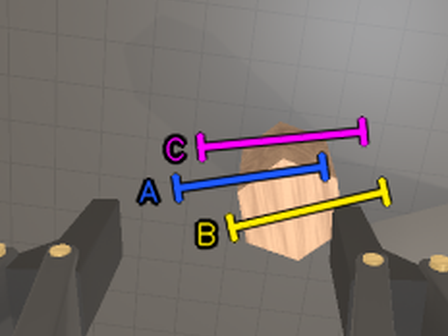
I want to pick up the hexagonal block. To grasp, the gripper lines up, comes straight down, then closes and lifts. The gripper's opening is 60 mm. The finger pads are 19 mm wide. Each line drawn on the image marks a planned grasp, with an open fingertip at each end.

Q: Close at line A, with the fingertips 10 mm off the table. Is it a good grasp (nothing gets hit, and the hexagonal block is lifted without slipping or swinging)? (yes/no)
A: no
